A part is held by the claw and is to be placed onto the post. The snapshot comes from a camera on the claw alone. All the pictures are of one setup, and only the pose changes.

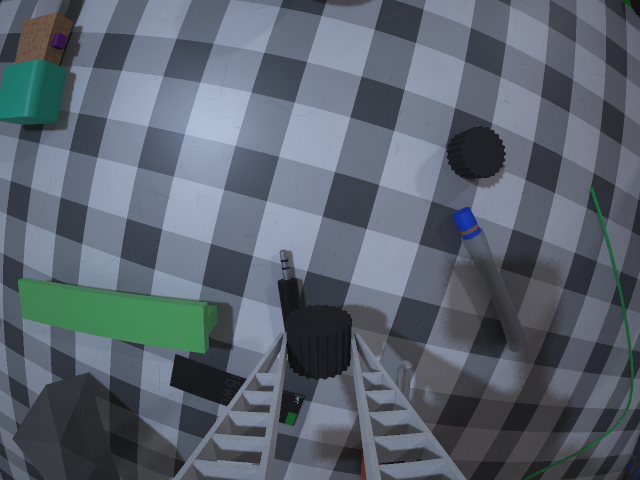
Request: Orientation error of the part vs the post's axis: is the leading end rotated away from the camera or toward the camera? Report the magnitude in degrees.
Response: away, 8°
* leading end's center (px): (319, 360)
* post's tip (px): (405, 362)

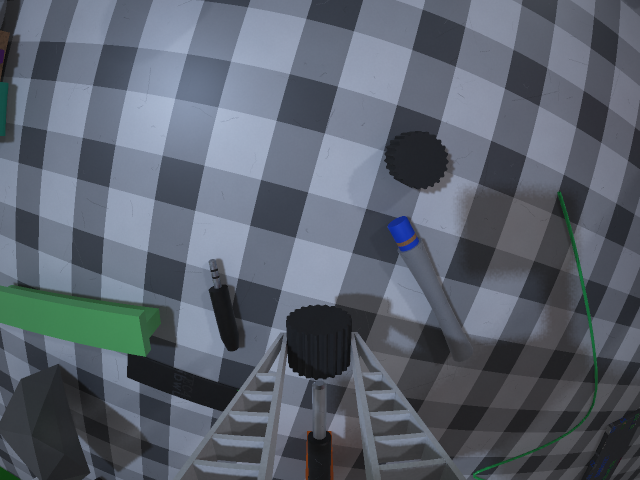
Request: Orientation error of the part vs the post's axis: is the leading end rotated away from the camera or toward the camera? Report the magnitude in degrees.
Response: 0°
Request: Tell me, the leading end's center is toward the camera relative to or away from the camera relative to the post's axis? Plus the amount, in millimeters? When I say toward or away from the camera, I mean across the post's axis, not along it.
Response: 0.0 mm
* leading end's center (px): (319, 360)
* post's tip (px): (319, 383)

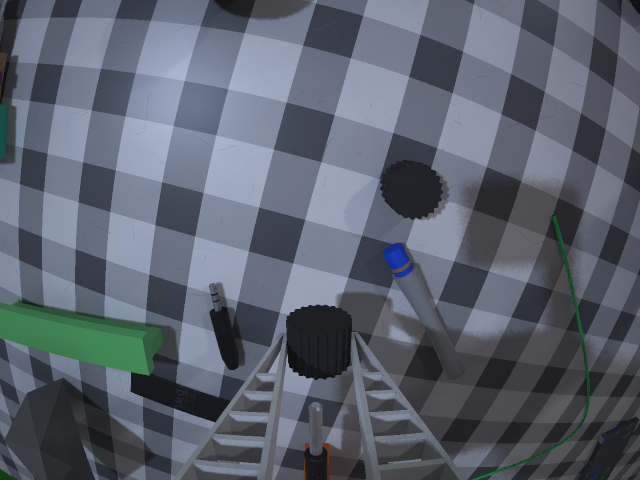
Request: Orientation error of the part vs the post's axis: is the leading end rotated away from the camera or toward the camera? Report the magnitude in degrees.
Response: 0°
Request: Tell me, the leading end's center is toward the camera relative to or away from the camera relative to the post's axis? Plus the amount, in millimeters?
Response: toward, 0.9 mm
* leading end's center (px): (319, 360)
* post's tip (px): (315, 404)

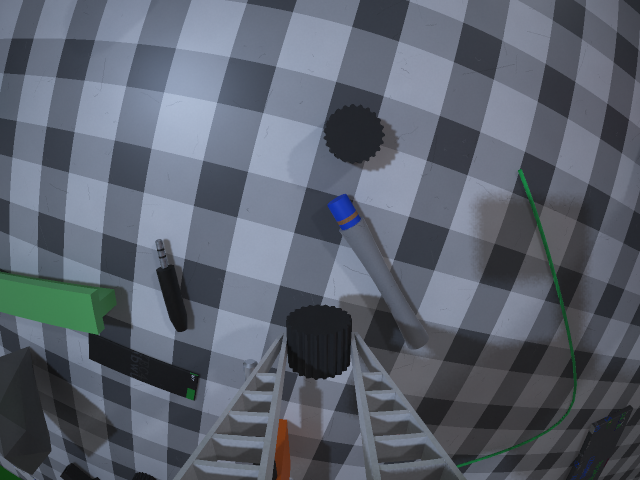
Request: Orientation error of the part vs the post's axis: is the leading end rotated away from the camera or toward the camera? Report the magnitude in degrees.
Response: 0°
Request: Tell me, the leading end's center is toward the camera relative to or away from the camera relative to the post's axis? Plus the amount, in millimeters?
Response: toward, 3.5 mm
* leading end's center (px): (319, 360)
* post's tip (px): (249, 361)

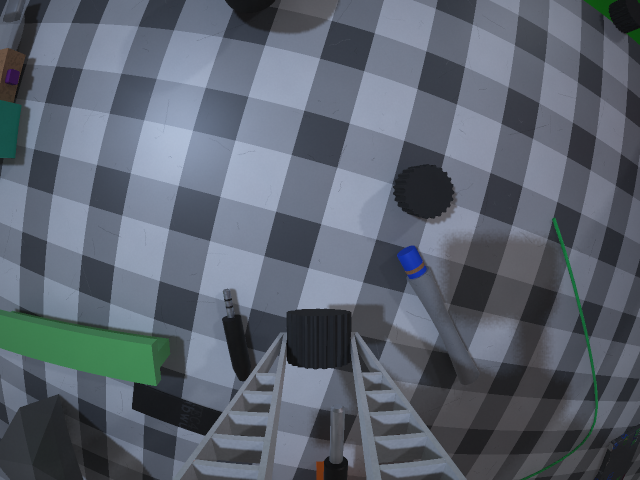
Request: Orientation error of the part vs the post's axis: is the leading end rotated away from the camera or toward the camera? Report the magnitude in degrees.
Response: toward, 14°
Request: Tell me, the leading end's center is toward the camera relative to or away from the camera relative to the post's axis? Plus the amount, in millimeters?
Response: toward, 1.7 mm
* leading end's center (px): (319, 360)
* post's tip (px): (337, 406)

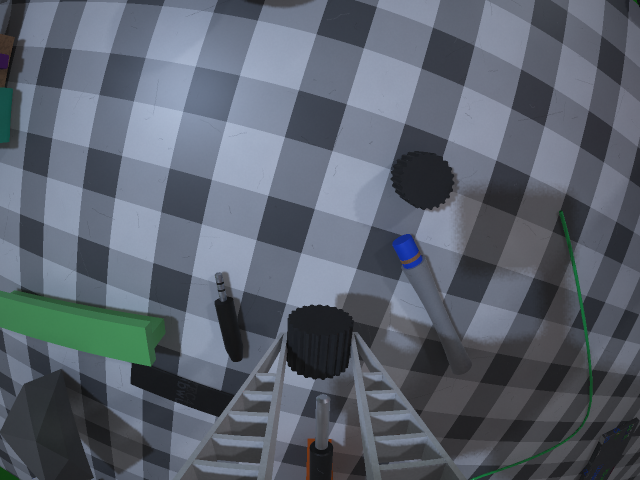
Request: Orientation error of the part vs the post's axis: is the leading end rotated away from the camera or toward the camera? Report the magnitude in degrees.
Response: 0°
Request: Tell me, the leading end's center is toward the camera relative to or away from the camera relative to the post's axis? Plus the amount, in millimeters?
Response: toward, 0.3 mm
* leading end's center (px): (317, 360)
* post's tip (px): (323, 396)

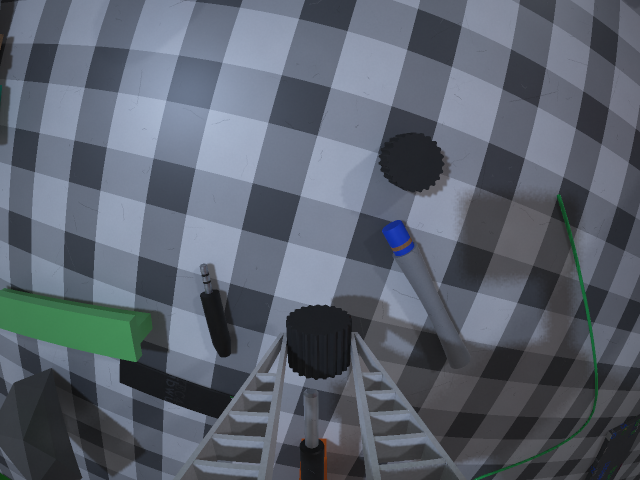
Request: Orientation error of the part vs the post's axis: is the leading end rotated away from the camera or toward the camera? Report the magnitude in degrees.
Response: away, 1°
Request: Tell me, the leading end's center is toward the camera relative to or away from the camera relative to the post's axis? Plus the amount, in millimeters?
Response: away, 4.3 mm
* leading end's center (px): (319, 360)
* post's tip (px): (310, 391)
